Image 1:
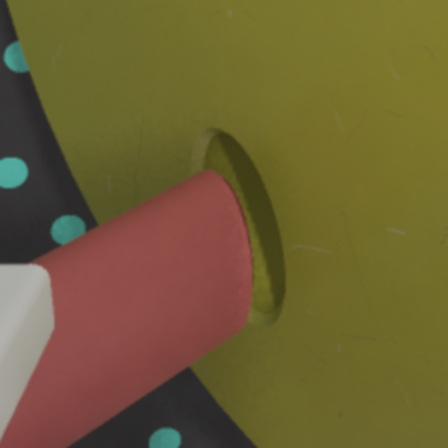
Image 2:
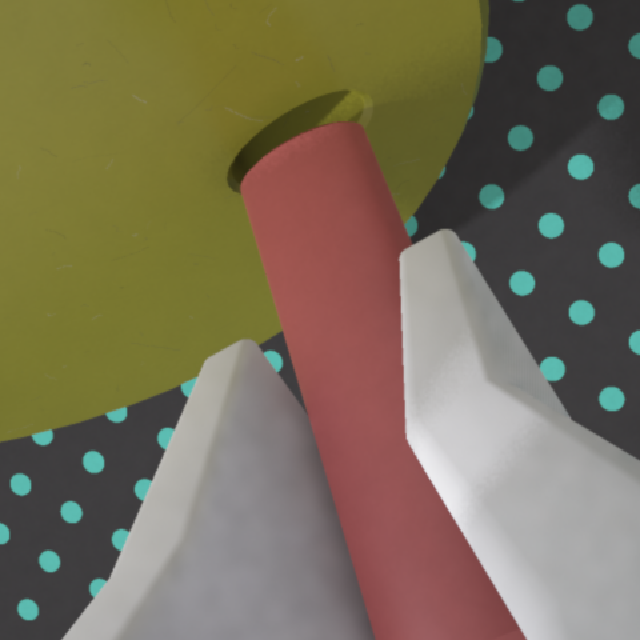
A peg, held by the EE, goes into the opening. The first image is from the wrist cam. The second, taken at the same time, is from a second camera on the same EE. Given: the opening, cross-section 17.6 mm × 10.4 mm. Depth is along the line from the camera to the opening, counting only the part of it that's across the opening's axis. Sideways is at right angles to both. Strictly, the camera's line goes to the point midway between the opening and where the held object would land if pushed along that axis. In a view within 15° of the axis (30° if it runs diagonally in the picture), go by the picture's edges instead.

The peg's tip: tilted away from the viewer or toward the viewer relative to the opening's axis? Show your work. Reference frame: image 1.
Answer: Tip at (228, 247)
10 mm back along its center line: (131, 305)
If it were straight, that would be at (130, 310)
The difference has a component of 3.5 px toward the viewer
At about 5.75 px/mm, that's 3.5 / 5.75 = 0.6 mm
Its back end leans asin(0.6 / 10) = 3° that way, so its tip points away from the viewer
=> Away
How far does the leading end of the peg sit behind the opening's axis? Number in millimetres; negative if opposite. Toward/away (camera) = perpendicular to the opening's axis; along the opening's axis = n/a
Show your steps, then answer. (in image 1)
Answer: Image 1: tip at (228, 247), opening at (236, 228)
Image 2: tip at (299, 153), opening at (300, 144)
Let g be the gap along the axis, d the offset away from image 1's camera, and s the offset downward in image 1
s ≈ 1.0 mm
In image 1 it looks 1.4 mm out along the axis: 0.87 g + 0.5 d = 1.4
In image 2 it looks -0.5 mm across the axis (right is positive): 0.81 d + 0.59 s = -0.5
Solving: g = 2.4 mm, d = -1.3 mm
=> -1.3
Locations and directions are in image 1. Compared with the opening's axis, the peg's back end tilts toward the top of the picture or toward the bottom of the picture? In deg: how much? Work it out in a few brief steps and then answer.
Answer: Tip at (228, 247)
10 mm back along its center line: (131, 305)
If it were straight, that would be at (130, 310)
The difference has a component of 3.3 px toward the top of the picture
At about 12.88 px/mm, that's 3.3 / 12.88 = 0.3 mm
Its back end leans asin(0.3 / 10) = 2° that way, so its tip points toward the bottom of the picture
=> Up, 2 deg
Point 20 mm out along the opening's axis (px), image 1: (34, 356)
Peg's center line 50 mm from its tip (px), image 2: (467, 623)
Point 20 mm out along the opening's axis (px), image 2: (366, 288)
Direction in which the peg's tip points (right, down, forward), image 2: [-0.32, -0.75, 0.58]
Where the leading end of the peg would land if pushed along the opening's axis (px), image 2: (292, 138)
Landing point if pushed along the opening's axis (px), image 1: (249, 234)
